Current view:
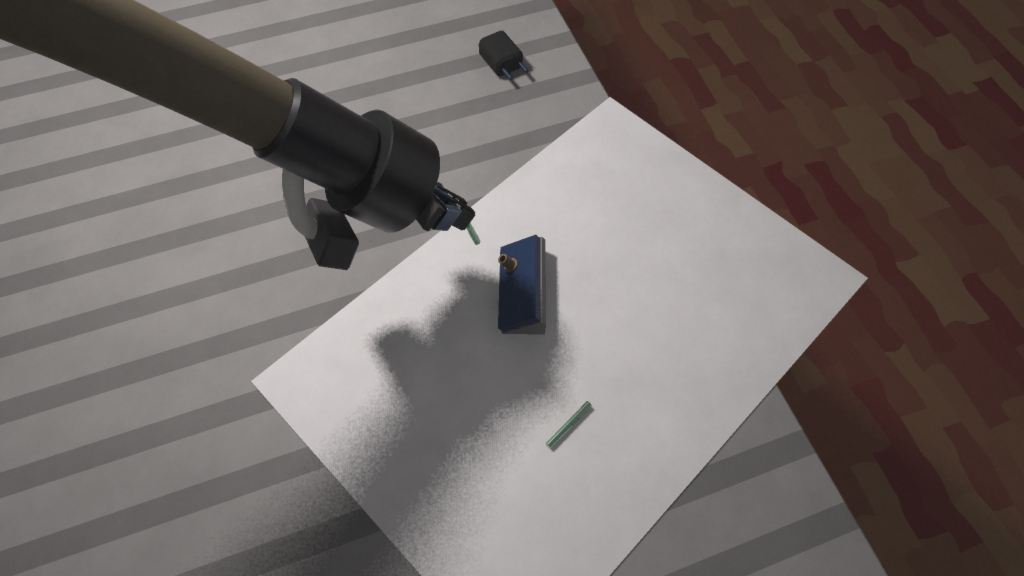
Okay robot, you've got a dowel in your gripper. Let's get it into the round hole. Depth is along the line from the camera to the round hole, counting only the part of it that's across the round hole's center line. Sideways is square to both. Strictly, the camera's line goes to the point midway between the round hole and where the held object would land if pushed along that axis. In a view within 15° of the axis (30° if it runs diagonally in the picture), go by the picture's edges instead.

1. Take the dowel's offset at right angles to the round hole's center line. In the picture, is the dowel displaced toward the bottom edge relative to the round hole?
Yes
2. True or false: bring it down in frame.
False
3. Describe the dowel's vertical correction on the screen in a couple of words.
Move it up
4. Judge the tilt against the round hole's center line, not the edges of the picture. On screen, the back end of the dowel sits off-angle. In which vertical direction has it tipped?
Up
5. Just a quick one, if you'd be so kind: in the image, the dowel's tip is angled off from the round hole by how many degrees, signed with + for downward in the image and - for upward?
+18°
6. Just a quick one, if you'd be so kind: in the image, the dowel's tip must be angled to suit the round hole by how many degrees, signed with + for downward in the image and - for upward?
-18°
